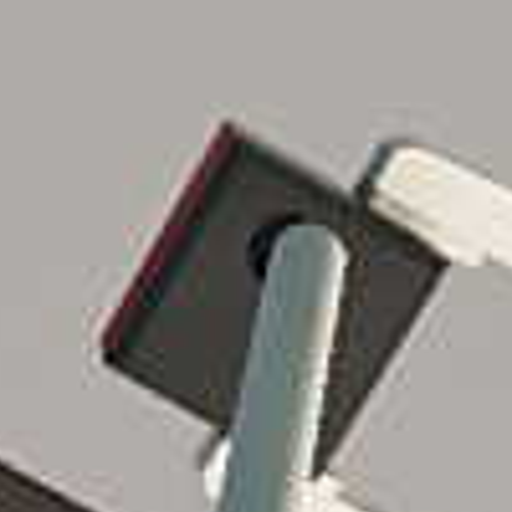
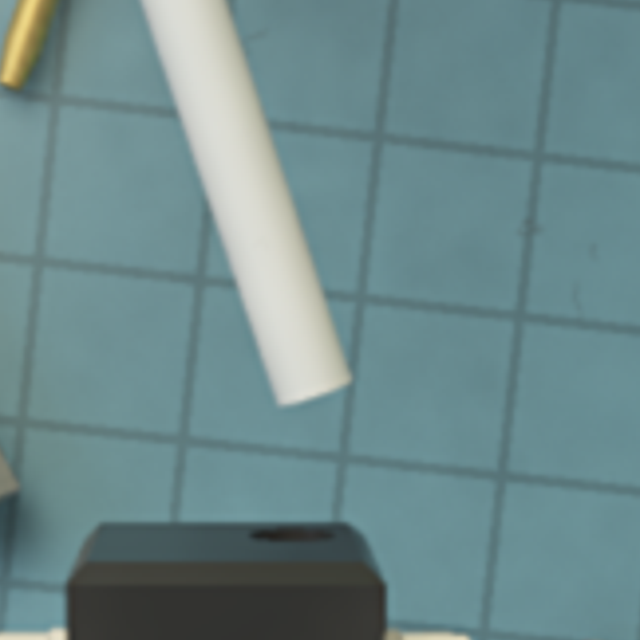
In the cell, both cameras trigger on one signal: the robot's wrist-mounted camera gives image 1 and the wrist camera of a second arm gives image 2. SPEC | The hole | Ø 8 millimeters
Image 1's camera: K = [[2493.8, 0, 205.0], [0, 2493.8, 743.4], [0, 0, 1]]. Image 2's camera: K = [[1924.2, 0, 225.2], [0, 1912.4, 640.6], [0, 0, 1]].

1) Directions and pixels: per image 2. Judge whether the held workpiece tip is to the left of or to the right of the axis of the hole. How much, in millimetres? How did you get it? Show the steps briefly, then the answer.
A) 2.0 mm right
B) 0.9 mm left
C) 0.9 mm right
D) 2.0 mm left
Tip at (315, 392), hole at (291, 535)
Gap along the axis ≈ 13.3 mm
Pushed straight in, it lands at (313, 535)
Its miss has a component of 21.8 px to the right
Scale that way ≈ 10.77 px/mm
Offset = 21.8 / 10.77 = 2.0 mm
=> A
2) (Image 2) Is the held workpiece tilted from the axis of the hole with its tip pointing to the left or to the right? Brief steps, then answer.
Tip at (315, 392)
30 mm back along its center line: (207, 72)
If it were straight, that would be at (318, 53)
The difference has a component of 110.4 px to the left
At about 11.31 px/mm, that's 110.4 / 11.31 = 9.8 mm
Its tail end leans asin(9.8 / 30) = 19° that way, so its tip points to the right
=> Right
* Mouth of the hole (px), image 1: (286, 252)
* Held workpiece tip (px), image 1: (308, 257)
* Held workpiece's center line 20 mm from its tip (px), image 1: (289, 354)
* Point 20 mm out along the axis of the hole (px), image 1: (304, 288)
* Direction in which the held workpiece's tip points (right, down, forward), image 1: [0.12, -0.60, 0.79]
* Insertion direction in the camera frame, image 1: [-0.06, -0.36, 0.93]
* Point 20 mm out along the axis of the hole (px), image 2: (293, 318)
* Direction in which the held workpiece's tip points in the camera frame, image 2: [0.33, 0.93, 0.19]
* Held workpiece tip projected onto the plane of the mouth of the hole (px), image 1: (296, 235)
